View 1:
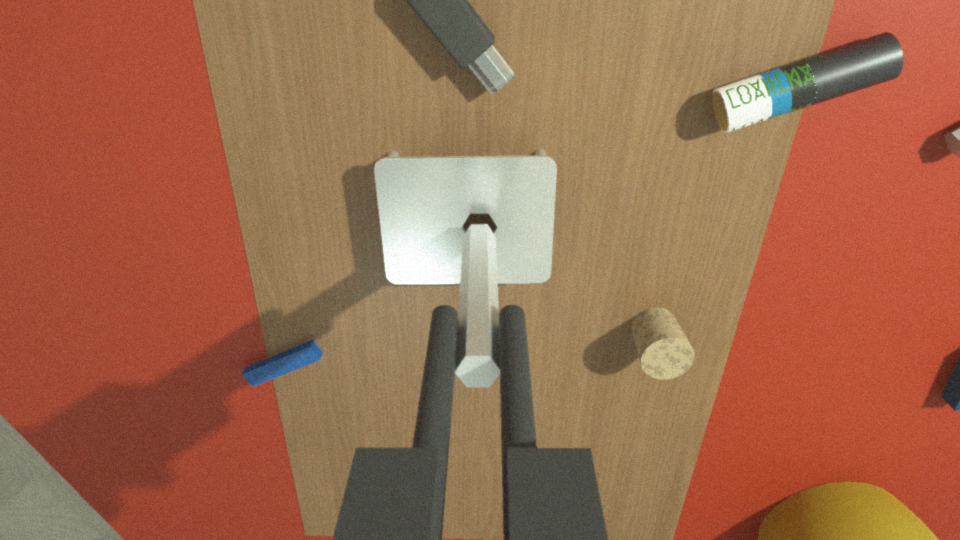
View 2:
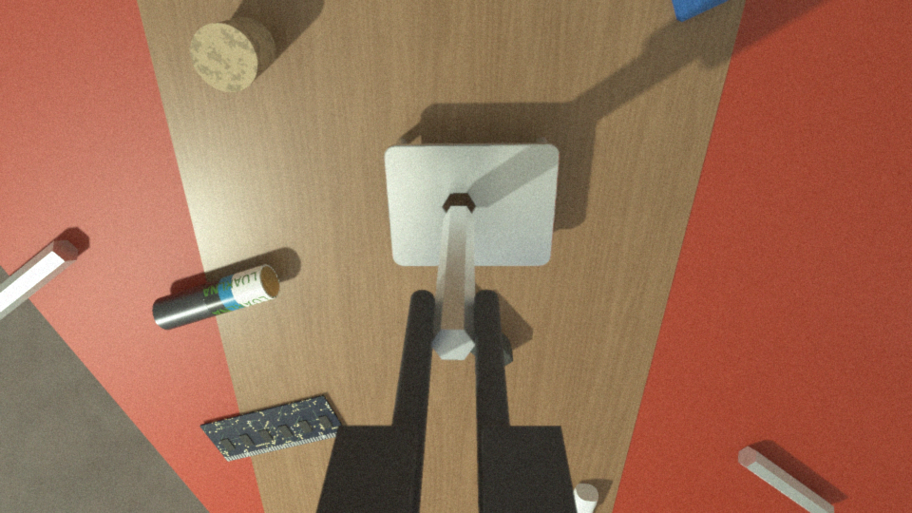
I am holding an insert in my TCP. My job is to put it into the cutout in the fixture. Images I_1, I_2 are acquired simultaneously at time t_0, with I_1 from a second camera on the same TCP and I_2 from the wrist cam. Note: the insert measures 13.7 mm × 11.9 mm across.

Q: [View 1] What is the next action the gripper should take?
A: Shift the insert 0.7 mm farther from the camera. Then slide it straight in.
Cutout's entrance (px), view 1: [479, 227]
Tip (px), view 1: [479, 237]
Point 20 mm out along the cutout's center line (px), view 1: [479, 249]
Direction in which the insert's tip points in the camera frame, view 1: [0.00, -0.51, 0.86]
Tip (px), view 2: [458, 218]
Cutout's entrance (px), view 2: [459, 206]
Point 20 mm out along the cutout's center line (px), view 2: [458, 227]
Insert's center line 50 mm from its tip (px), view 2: [455, 280]
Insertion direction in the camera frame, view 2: [0.02, -0.51, 0.86]
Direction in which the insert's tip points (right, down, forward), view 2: [0.03, -0.51, 0.86]
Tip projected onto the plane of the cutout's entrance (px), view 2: [459, 208]
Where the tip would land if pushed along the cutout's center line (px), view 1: [479, 226]
